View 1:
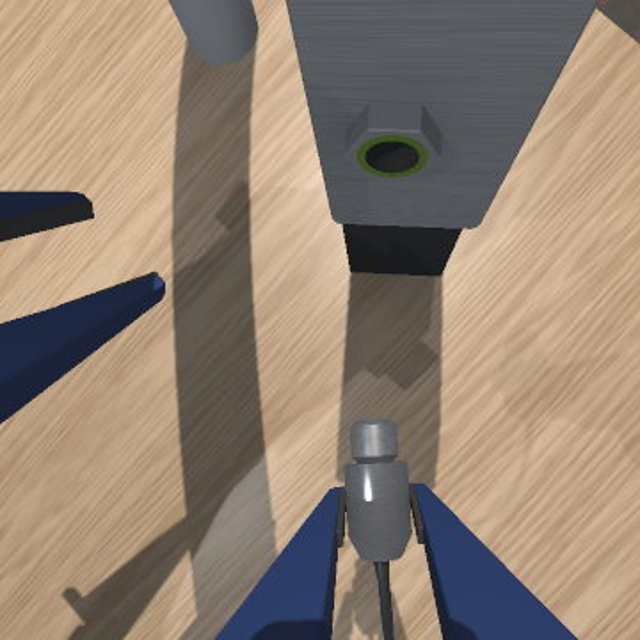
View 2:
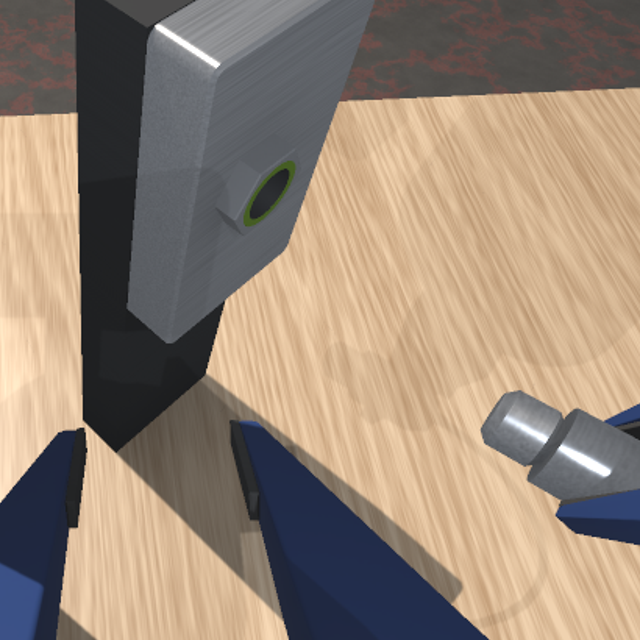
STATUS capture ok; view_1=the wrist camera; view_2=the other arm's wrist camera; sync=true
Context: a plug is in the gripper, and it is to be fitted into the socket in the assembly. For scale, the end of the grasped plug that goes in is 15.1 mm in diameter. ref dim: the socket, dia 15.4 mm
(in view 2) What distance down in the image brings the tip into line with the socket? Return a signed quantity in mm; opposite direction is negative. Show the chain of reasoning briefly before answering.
Tip at [492, 411], socket at [269, 194]
Gap along the axis ≈ 73.7 mm
Pushed straight in, it lands at [257, 235]
Its miss has a component of 40.3 px down in the image
Scale that way ≈ 3.84 px/mm
Offset = 40.3 / 3.84 = 10.5 mm
=> -10.5

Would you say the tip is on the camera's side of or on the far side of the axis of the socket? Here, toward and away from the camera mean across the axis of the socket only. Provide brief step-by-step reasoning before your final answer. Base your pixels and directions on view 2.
View 2: tip at [492, 411], socket at [269, 194]
View 1: tip at [372, 419], socket at [392, 157]
Let g be the gap along the axis, d the offset away from view 2's camera, and s the offset downward in view 2
s ≈ 10.5 mm
In view 2 it looks 73.6 mm out along the axis: 0.94 g + 0.33 d - 0.01 s = 73.6
In view 1 it looks 0.0 mm across the axis (right is positive): 0.64 d - 0.77 s = 0.0
Solving: g = 74.0 mm, d = 12.6 mm
=> far side

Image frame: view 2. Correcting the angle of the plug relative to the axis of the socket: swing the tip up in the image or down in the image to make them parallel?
up
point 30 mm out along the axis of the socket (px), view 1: [384, 264]
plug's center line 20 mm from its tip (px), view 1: [376, 481]
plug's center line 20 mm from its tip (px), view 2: [578, 459]
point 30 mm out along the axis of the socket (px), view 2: [364, 262]
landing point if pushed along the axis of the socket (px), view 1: [389, 188]

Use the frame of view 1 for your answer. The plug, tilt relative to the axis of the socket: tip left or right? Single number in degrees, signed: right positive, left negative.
-8

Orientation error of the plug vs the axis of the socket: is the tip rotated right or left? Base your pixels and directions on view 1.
left
